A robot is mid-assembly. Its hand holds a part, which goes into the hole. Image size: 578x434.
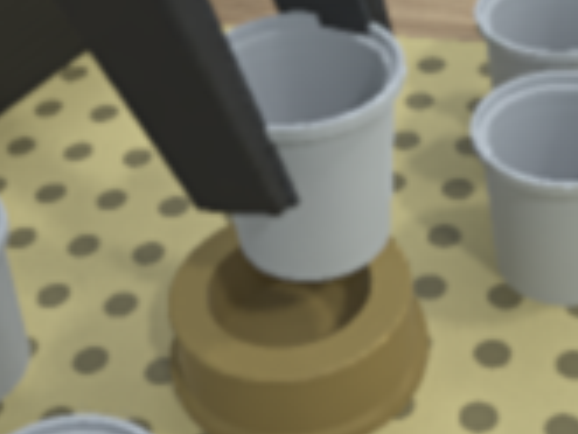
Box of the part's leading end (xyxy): [239, 182, 390, 279]
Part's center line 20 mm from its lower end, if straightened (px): [300, 129]
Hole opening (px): [288, 285]

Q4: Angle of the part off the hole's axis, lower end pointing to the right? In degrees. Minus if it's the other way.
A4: -1

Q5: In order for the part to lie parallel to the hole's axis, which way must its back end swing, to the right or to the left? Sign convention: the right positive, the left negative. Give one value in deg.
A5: -1
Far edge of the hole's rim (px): [281, 230]
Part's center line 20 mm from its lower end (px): [303, 126]
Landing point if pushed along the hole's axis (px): [322, 281]
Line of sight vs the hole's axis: 46°
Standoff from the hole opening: 11.7 mm
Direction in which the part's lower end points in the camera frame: [0.08, 0.80, 0.59]
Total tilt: 2°
